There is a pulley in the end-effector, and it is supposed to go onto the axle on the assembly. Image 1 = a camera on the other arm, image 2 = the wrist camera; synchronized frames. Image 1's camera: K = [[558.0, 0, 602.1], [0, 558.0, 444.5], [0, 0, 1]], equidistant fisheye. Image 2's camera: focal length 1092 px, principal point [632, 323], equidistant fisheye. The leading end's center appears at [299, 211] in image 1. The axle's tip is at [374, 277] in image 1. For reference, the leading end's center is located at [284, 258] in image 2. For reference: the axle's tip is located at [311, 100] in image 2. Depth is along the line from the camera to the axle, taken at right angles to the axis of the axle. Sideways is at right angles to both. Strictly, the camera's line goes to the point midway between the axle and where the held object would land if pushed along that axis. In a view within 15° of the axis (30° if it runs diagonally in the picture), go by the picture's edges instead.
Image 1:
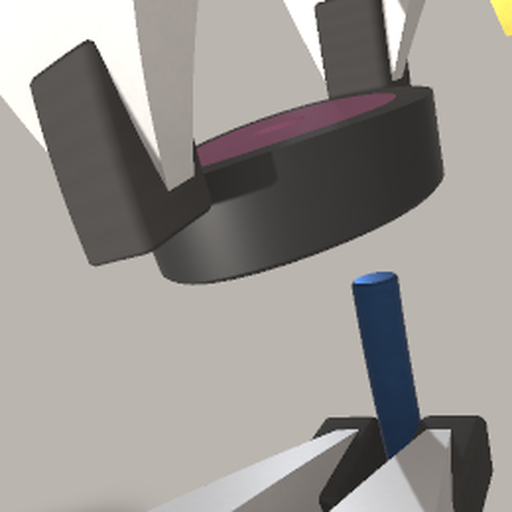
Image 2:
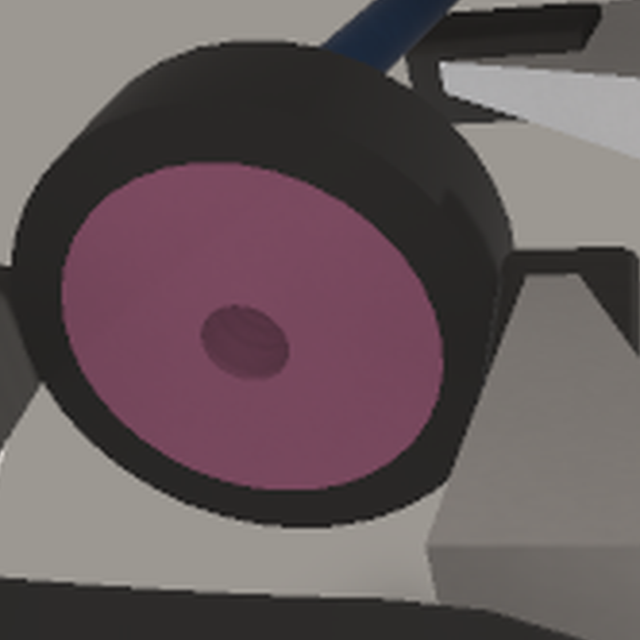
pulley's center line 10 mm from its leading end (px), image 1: [282, 145]
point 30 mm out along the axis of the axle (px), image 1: [353, 61]
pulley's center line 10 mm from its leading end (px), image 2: [253, 323]
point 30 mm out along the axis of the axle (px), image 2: [136, 276]
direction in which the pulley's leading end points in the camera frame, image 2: [0.00, -0.58, 0.81]
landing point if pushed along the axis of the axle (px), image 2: [332, 200]
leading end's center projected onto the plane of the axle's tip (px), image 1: [311, 282]
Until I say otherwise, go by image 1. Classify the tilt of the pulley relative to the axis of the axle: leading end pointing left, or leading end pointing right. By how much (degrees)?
right, 6 deg
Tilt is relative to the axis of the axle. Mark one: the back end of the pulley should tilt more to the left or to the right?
right
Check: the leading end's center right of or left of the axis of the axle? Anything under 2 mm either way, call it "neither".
left
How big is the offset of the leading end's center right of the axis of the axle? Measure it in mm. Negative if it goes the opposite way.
-9
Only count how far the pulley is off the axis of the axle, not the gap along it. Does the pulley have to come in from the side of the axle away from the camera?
Yes
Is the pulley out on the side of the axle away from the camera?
Yes
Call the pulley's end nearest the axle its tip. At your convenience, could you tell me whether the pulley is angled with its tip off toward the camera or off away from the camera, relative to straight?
Away
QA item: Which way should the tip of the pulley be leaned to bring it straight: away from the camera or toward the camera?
The tip should be leaned 10° toward the camera.
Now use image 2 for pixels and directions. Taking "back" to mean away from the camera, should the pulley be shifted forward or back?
forward
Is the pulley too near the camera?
No
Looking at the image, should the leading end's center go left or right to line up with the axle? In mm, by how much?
left, 8 mm
